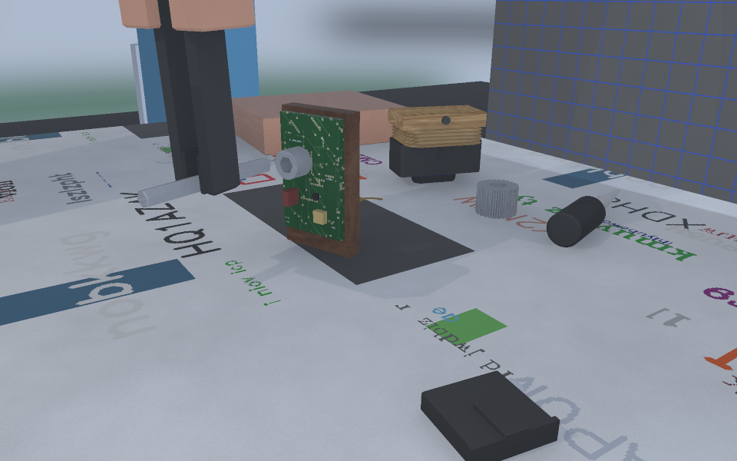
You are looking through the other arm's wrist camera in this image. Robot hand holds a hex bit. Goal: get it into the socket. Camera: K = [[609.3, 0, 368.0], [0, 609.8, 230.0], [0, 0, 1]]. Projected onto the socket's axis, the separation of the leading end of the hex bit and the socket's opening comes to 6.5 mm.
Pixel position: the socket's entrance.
x=286, y=165

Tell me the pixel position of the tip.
x=265, y=164

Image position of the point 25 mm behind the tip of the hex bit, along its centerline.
x=224, y=176

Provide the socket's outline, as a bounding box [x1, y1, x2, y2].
[279, 157, 292, 173]

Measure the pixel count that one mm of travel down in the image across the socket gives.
2.2

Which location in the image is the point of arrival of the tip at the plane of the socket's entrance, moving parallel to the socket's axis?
x=275, y=161

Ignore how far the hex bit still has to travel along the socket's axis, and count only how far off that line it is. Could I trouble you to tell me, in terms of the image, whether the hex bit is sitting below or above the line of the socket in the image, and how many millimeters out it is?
Above, 2.8 mm

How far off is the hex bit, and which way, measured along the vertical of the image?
2.8 mm toward the top

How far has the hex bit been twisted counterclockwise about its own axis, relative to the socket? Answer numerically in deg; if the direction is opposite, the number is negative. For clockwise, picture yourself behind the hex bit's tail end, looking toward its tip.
14

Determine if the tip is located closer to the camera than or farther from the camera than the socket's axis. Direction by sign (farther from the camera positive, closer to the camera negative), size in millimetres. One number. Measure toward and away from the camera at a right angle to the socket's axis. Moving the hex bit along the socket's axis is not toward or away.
5.8
